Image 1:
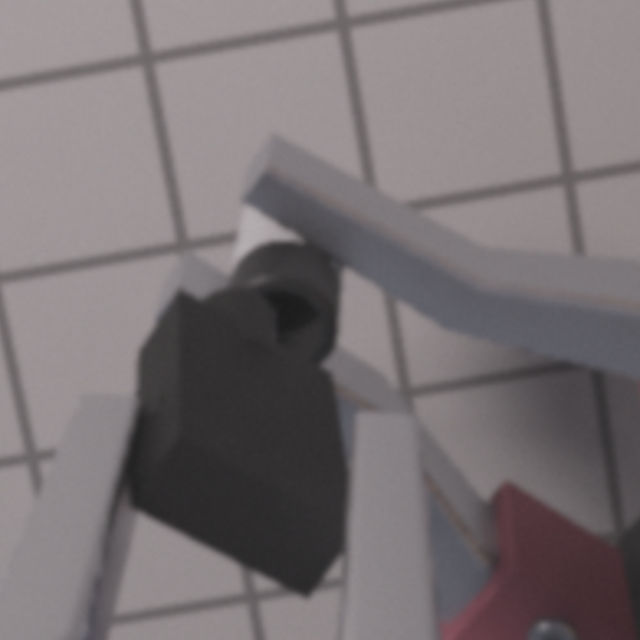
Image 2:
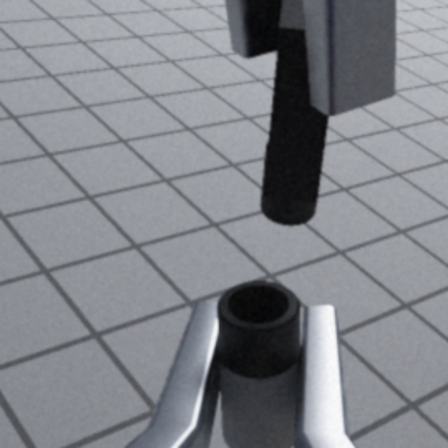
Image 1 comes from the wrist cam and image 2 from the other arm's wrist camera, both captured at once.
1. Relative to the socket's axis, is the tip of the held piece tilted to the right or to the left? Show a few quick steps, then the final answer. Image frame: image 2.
Tip at (287, 209)
20 mm back along its center line: (301, 85)
If it were straight, that would be at (287, 79)
The difference has a component of 14.2 px to the right
At about 7.58 px/mm, that's 14.2 / 7.58 = 1.9 mm
Its tail end leans asin(1.9 / 20) = 5° that way, so its tip points to the left
Answer: left

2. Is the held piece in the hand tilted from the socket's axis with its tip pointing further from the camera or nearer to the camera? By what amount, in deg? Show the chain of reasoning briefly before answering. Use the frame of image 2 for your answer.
If it were straight, the held piece would be seen about 59° from end-on
It's seen about 54° from end-on
Its tail end leans 59 - 54 = 5° nearer to the camera, so its tip points further from the camera
Answer: 5 degrees further

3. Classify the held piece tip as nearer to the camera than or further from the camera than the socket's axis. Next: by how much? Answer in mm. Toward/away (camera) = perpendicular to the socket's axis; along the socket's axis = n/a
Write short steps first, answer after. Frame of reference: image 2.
Image 2: tip at (287, 209), socket at (258, 303)
Image 1: tip at (233, 324), socket at (279, 329)
Let g be the gap along the axis, d the offset away from image 2's camera, and s the offset to the right in image 2
s ≈ 4.3 mm
In image 2 it looks 12.9 mm out along the axis: 0.8 g + 0.6 d - 0.01 s = 12.9
In image 1 it looks -4.3 mm across the axis (right is positive): -0.93 d + 0.37 s = -4.3
Solving: g = 11.4 mm, d = 6.3 mm
Answer: 6.3 mm further

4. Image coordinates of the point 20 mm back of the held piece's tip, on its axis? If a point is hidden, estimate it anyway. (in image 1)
(239, 438)

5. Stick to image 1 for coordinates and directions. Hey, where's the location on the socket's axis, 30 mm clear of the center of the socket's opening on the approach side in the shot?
(255, 509)

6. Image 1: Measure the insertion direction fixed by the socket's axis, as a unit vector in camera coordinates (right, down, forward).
[0.11, -0.35, 0.93]

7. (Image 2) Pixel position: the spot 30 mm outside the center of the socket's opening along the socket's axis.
(254, 109)

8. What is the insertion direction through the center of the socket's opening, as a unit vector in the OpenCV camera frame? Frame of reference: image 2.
[0.01, 0.91, 0.41]

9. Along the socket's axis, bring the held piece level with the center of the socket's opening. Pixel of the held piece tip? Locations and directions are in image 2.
(288, 276)

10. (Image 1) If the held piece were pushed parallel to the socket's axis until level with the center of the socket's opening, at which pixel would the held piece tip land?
(244, 266)
